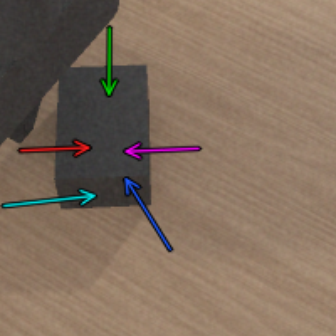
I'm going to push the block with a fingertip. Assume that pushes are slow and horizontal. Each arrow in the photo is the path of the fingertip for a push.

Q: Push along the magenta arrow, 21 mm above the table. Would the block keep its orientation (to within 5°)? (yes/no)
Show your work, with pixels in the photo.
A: The push goes from (199, 148) to (126, 151).
In the photo, it goes mostly left.
The center of mass is at (104, 135). Projected to the push's height, it's at (103, 126).
The push's line passes below the center of mass.
Pushing left, below the center of mass, turns it clockwise.
Answer: no
